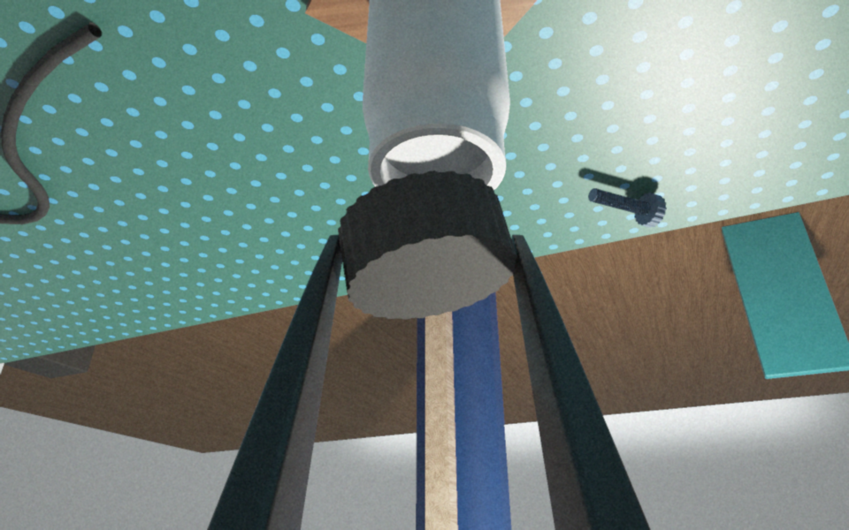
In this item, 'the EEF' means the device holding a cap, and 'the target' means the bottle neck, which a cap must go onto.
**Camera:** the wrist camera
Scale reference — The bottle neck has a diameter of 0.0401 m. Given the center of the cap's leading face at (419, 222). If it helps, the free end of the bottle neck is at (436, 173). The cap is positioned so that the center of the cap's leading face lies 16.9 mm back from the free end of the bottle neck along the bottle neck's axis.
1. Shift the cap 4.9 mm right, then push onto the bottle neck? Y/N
No. Swing the cap's tail end 11.1 degrees left, pivoting on its leading end. Then make that move, and guide it straight on.
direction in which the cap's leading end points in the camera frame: [-0.19, -0.86, 0.46]
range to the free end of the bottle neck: 16.6 cm
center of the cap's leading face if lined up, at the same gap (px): (437, 222)
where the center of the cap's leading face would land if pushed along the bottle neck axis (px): (420, 173)
